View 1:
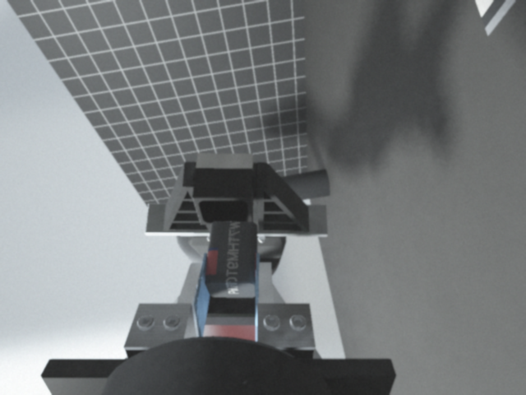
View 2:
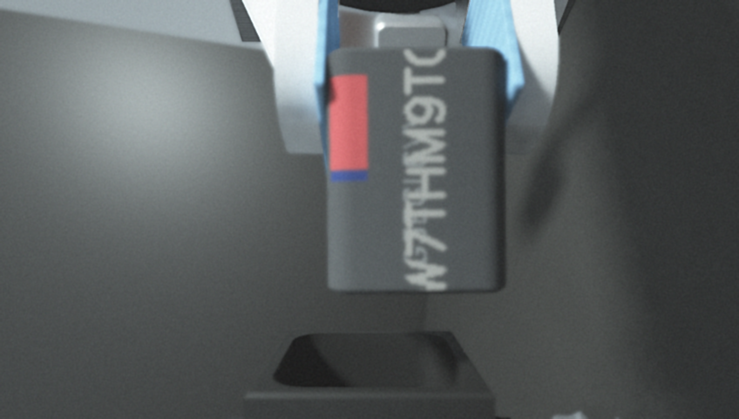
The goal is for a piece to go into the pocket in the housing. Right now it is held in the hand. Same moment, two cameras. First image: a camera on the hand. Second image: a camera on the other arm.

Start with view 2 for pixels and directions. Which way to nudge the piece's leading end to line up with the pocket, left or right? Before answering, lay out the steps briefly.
Leading end at (411, 280), pocket at (369, 355)
Gap along the axis ≈ 9.4 mm
Pushed straight in, it lands at (411, 355)
Its miss has a component of 41.9 px right
Scale that way ≈ 7.93 px/mm
Offset = 41.9 / 7.93 = 5.3 mm
Answer: left
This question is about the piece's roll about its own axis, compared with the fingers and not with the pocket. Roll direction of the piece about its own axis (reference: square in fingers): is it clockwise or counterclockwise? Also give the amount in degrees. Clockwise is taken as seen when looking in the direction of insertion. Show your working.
Across its leading end, its midline runs from (337, 281) to (485, 279)
Square in the fingers, that would run from (337, 281) to (485, 279)
So it's rolled about 0°
Answer: 0°
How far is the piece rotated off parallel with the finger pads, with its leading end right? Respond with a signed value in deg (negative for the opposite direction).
1
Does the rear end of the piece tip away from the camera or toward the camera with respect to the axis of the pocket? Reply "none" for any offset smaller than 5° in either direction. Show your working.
If it were straight, the piece would be seen about 81° from end-on
It's seen about 81° from end-on
Its rear end leans 81 - 81 = 0°
Answer: none
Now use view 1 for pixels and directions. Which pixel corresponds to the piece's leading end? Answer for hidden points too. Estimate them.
(235, 231)
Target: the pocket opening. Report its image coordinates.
(224, 212)
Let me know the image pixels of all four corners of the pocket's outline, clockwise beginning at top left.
(197, 200), (247, 200), (249, 223), (203, 223)
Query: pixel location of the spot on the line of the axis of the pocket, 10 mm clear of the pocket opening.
(223, 232)
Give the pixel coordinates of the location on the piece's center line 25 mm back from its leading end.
(231, 287)
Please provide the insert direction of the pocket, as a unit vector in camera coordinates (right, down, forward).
[0.01, -0.85, 0.52]
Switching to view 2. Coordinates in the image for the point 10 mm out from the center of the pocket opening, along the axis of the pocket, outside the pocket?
(369, 276)
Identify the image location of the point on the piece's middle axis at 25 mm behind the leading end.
(409, 81)
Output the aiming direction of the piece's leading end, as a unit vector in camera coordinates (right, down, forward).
[0.01, 1.00, 0.01]
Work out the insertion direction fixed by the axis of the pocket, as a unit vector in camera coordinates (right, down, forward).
[0.00, 1.00, 0.01]
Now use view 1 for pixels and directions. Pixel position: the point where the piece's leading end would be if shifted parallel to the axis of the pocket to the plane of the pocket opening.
(236, 212)
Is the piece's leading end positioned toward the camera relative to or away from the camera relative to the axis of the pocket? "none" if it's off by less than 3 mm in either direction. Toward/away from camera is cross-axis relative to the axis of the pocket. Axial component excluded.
none
